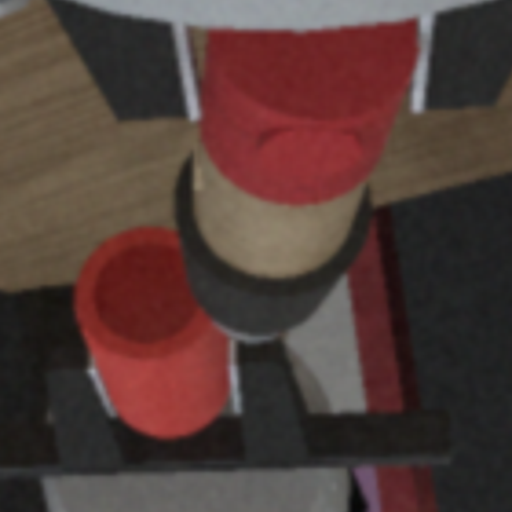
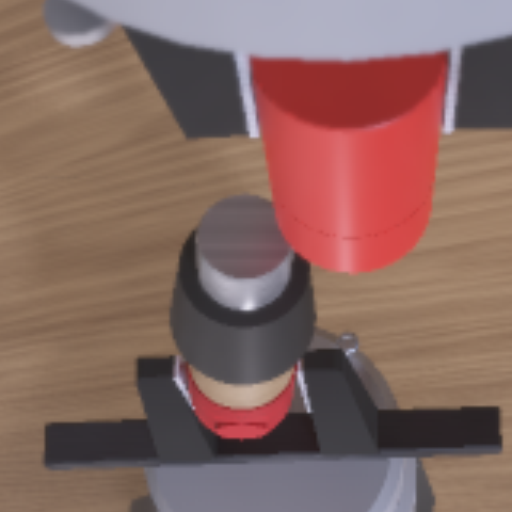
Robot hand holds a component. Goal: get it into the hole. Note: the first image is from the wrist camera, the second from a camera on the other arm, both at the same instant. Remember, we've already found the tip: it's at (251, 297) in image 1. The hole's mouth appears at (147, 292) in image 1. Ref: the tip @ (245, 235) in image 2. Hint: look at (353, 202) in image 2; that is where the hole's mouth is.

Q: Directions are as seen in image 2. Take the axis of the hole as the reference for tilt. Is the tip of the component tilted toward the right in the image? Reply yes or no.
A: yes
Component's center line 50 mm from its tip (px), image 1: (294, 115)
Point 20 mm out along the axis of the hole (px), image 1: (131, 231)
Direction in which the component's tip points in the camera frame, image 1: [-0.14, 0.21, 0.97]
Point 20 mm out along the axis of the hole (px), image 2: (354, 263)
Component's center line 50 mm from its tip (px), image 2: (241, 360)
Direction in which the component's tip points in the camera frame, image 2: [0.09, -0.23, -0.97]
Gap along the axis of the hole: 4 mm
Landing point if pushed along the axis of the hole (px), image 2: (242, 224)
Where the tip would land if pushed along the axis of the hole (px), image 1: (252, 306)
